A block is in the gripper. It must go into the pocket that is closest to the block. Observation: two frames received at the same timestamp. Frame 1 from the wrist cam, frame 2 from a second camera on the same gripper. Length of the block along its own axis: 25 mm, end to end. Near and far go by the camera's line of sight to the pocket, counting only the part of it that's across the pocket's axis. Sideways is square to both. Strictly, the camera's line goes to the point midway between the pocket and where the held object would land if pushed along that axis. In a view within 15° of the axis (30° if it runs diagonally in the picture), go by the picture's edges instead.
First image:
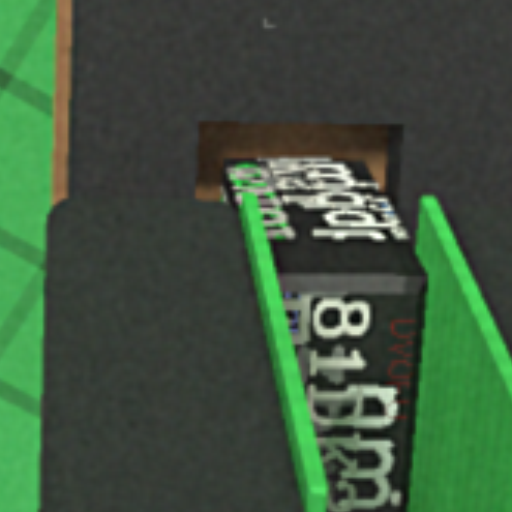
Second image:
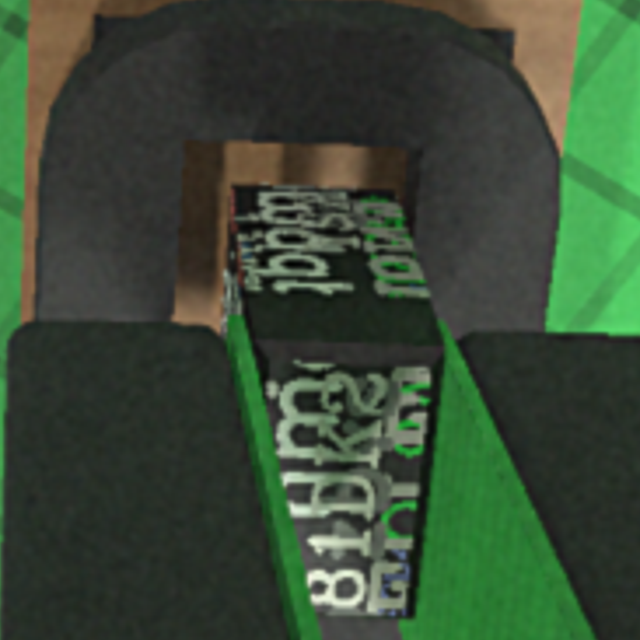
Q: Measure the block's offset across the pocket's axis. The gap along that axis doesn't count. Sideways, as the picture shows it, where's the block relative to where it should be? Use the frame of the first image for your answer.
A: Too far left
